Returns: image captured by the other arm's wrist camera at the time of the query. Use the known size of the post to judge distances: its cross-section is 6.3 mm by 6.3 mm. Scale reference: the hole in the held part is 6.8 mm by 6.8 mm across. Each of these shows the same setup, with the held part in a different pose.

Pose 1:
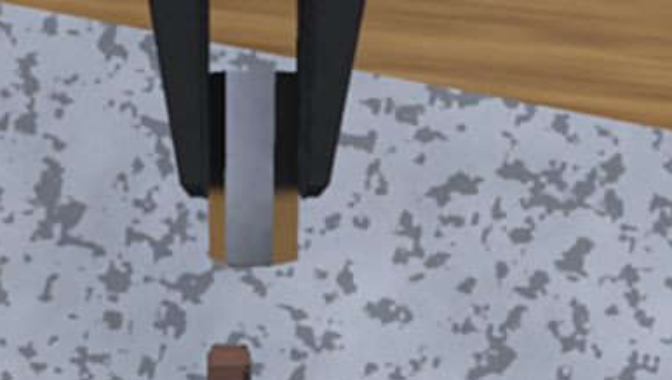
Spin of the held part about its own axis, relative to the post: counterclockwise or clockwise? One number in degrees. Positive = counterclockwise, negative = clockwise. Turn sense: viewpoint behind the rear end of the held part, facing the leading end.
-7
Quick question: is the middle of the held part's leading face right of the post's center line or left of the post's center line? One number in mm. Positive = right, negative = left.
3
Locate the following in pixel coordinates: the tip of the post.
(229, 348)
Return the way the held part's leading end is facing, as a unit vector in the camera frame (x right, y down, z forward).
[0.00, 0.96, 0.29]
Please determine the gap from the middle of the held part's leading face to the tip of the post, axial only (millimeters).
12

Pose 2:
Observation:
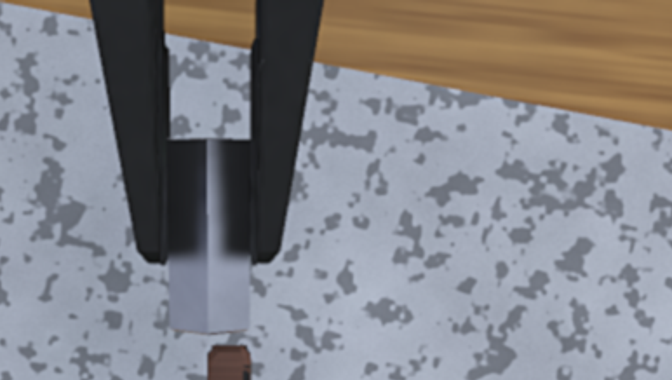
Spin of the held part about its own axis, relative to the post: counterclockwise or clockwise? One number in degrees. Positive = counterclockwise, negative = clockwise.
-31
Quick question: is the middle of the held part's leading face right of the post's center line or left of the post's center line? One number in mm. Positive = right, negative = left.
-3
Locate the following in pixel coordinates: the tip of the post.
(229, 348)
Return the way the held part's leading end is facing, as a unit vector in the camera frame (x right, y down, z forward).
[0.00, 0.96, 0.29]
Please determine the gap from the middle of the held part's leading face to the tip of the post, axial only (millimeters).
4

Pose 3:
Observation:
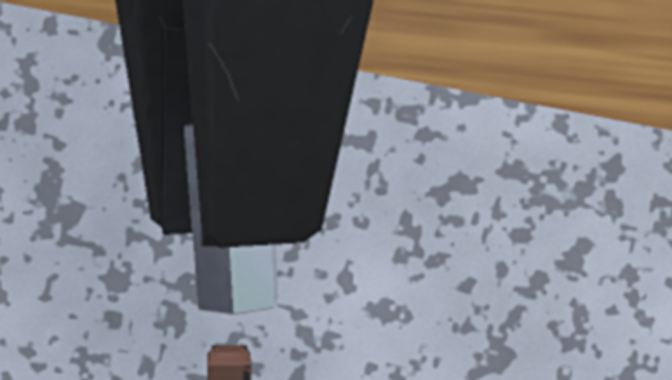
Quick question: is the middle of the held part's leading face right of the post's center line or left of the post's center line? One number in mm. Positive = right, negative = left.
1
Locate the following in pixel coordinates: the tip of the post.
(229, 348)
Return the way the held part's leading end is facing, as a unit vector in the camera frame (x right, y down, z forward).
[0.06, 0.94, 0.34]
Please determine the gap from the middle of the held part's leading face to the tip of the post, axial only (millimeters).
5
